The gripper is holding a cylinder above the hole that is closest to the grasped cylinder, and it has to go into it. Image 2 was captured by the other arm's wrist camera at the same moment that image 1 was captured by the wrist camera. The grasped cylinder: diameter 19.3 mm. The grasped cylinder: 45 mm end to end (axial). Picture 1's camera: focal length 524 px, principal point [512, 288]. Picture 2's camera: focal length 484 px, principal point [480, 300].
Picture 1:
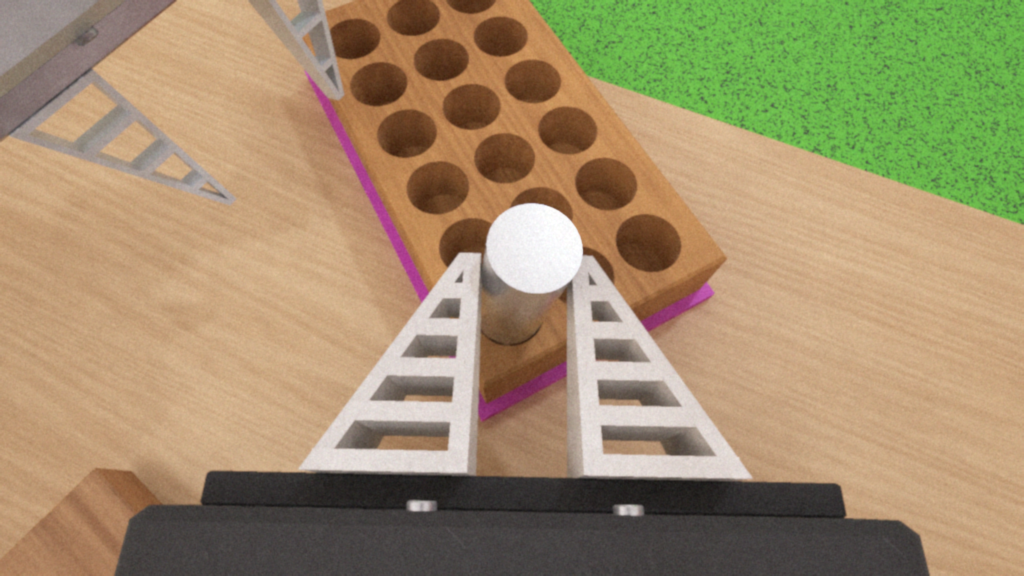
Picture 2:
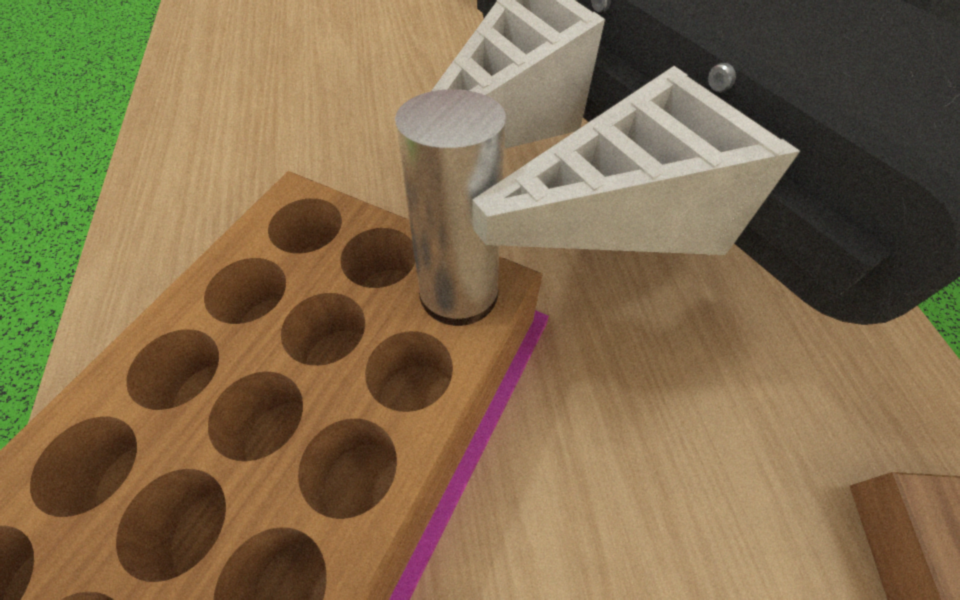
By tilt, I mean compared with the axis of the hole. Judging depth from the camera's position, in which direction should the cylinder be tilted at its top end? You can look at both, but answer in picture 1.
Away from the camera's position

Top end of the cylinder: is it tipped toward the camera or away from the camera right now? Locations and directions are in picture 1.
toward

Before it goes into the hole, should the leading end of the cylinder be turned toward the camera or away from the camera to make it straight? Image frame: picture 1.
toward

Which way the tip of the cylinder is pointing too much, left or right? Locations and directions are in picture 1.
It points too much to the left.

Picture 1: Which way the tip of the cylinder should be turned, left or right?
It should be turned to the right.
